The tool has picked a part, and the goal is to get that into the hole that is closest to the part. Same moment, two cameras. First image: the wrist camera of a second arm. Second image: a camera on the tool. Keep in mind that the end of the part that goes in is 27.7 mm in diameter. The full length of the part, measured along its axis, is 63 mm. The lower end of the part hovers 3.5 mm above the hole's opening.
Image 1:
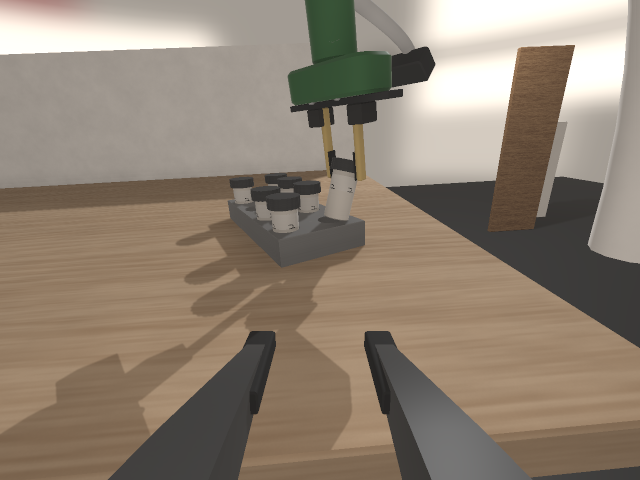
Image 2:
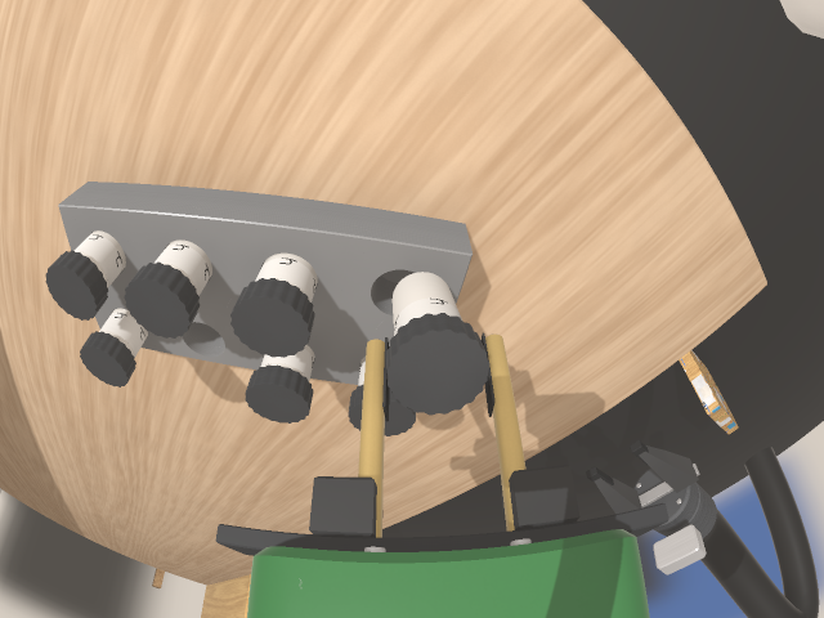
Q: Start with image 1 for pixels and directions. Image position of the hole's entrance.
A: [330, 219]

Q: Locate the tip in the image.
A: [335, 217]

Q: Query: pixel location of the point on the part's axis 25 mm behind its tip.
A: [340, 195]

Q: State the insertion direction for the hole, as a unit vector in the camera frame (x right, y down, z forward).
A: [0.05, 0.94, 0.35]

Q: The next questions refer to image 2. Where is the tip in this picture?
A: [421, 298]

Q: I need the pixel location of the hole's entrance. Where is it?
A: [400, 294]

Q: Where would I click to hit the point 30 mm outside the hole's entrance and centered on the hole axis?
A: [399, 339]

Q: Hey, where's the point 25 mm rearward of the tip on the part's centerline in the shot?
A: [427, 323]

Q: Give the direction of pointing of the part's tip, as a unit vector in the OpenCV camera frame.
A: [-0.07, -0.42, 0.91]

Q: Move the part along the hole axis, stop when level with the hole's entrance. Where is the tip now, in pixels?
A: [421, 294]

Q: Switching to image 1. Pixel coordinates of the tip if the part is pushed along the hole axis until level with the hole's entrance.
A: [336, 220]

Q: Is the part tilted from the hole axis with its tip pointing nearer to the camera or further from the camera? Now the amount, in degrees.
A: 8° nearer

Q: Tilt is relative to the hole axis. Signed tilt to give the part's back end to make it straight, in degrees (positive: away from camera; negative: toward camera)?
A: -8°

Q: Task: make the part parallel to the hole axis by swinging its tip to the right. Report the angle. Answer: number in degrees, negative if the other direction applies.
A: 14

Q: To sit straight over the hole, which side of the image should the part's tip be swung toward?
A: Right

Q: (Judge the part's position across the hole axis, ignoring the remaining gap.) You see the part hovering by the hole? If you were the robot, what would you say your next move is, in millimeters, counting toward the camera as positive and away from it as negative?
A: -7 mm
